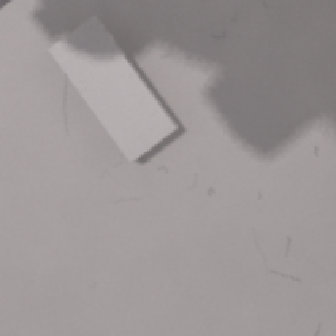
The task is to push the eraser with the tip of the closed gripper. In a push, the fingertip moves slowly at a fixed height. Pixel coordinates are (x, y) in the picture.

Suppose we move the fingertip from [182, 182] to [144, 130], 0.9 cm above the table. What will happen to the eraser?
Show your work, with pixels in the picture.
In the picture, it goes mostly up.
The center of mass is at [114, 88].
The push's line passes through the center of mass.
Pushing up, through the center of mass, slides it with almost no turn.
Answer: It slides along with almost no turn.
